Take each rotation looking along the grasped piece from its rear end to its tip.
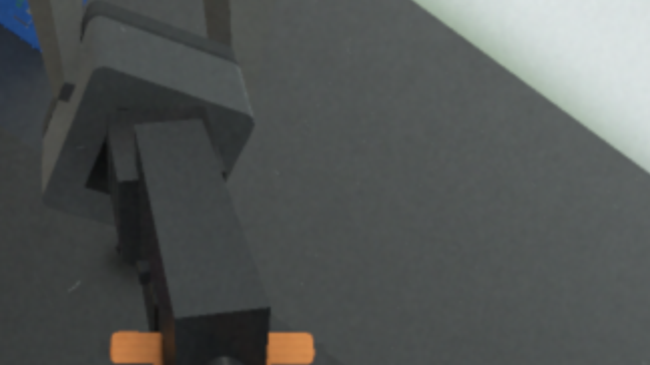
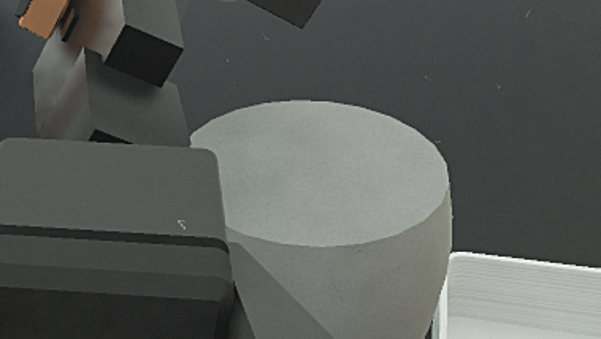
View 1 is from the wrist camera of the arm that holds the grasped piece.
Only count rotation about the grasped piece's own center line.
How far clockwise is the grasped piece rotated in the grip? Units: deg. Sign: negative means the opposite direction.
1
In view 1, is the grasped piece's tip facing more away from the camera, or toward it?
Away
